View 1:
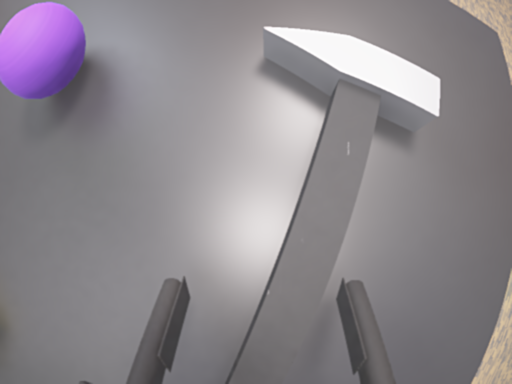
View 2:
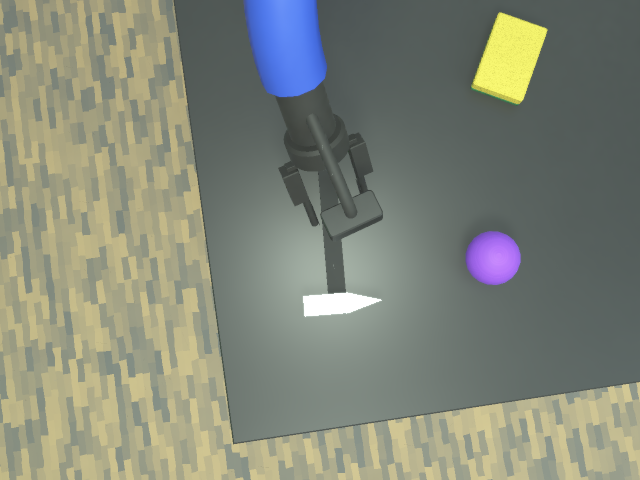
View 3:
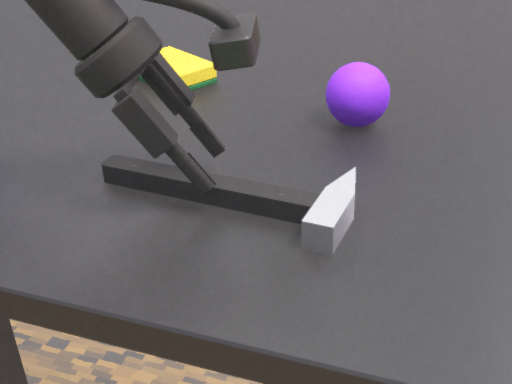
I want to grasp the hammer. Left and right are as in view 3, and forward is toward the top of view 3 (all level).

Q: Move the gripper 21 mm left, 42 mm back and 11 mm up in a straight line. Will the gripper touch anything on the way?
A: No
